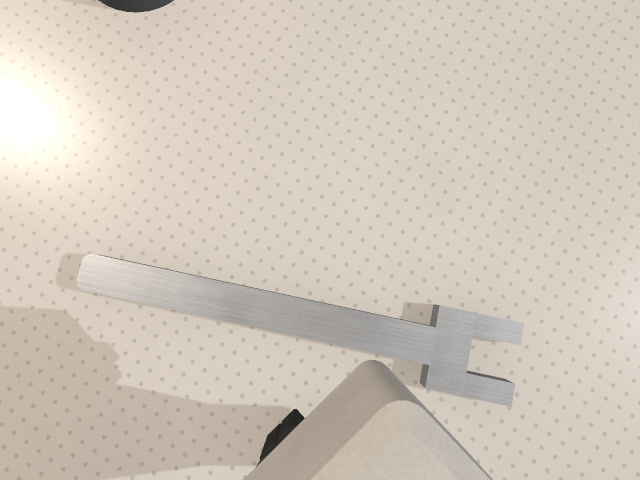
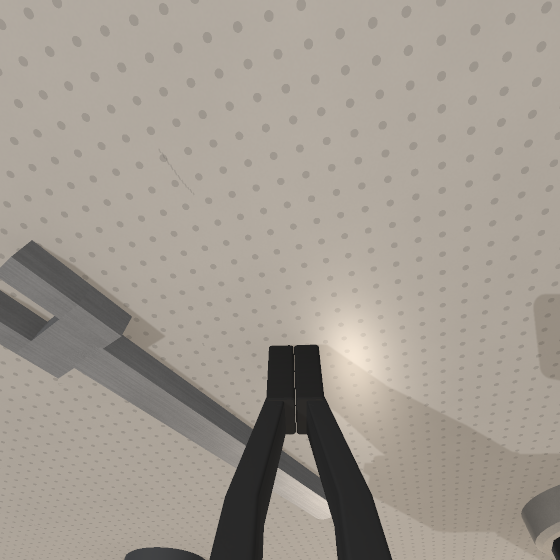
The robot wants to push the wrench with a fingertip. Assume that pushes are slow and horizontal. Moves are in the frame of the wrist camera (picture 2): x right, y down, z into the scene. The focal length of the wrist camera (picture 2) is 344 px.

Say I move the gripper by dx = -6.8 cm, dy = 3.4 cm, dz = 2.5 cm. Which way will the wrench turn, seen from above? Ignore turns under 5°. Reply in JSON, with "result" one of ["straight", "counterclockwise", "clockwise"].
{"result": "counterclockwise"}

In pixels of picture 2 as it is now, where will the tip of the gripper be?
(159, 417)

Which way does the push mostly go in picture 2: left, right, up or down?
left

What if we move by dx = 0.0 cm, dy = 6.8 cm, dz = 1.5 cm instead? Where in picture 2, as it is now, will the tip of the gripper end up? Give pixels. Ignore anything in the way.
(292, 496)

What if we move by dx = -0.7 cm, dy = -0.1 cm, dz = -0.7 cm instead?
(277, 363)
